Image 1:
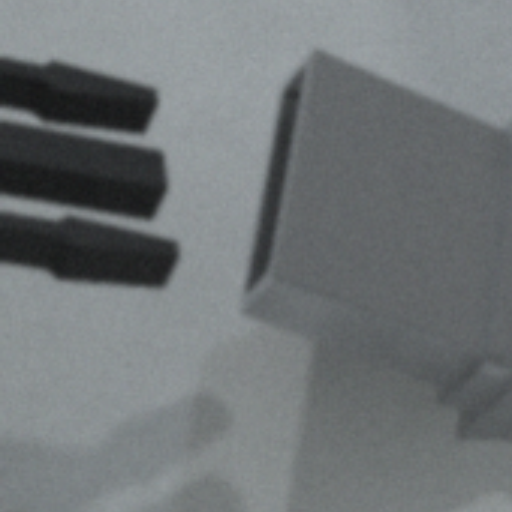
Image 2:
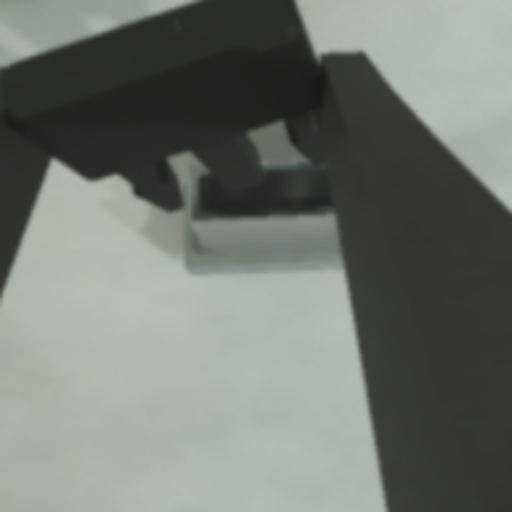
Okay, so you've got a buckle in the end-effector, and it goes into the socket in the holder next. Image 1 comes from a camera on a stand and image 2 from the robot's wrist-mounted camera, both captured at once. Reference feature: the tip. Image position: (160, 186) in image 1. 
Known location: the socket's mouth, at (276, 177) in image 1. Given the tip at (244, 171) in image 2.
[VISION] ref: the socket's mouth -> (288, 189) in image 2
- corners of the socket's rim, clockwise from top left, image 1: (307, 61), (269, 271), (243, 298), (283, 89)
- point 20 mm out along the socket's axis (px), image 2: (290, 163)
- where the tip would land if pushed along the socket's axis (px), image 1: (265, 227)
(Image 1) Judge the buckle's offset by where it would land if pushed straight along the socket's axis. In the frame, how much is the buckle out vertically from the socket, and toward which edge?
6.3 mm, toward the bottom edge
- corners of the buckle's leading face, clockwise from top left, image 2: (160, 180), (321, 128), (331, 161), (167, 214)
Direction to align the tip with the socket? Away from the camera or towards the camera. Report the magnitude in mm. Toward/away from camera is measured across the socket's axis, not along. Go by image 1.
4.2 mm away
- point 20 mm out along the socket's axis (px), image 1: (119, 114)
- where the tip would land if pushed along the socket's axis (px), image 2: (246, 188)
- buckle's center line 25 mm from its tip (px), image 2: (204, 123)
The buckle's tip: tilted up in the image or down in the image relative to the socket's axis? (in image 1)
up
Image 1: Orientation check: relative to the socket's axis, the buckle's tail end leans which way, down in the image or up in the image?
down
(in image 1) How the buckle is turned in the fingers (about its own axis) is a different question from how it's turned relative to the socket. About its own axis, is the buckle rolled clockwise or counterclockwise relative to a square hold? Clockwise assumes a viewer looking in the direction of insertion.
counterclockwise
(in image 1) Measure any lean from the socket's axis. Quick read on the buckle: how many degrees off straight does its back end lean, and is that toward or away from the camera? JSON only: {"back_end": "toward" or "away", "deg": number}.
{"back_end": "toward", "deg": 4}
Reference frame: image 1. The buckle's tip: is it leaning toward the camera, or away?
away
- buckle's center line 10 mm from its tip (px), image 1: (74, 170)
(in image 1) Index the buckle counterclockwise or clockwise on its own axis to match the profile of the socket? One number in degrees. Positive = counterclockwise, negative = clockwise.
-13
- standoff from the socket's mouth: 13.4 mm
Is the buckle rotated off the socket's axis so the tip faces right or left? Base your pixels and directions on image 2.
right
